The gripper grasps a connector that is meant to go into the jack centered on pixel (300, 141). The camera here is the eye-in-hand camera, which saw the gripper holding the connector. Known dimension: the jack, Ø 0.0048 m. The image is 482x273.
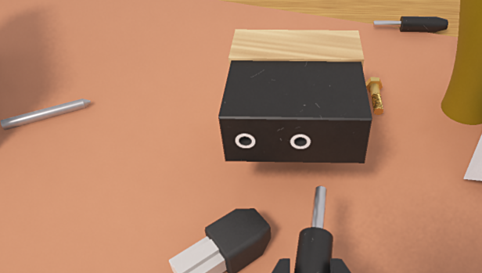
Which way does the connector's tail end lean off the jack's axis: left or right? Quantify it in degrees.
Left, 7°
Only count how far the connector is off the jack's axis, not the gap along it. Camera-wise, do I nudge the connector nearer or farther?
nearer
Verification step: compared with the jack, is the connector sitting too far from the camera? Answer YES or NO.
YES
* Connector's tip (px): (320, 188)
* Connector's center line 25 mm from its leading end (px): (313, 258)
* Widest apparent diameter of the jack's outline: 14 px
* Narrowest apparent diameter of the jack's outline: 10 px
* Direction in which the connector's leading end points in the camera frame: [0.13, -0.67, 0.73]
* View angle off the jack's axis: 44°
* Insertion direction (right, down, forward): [0.02, -0.66, 0.75]
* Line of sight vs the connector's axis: 52°
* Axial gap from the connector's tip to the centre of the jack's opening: 17.0 mm
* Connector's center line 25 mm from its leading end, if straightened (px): (324, 258)
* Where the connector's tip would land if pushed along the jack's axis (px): (319, 151)
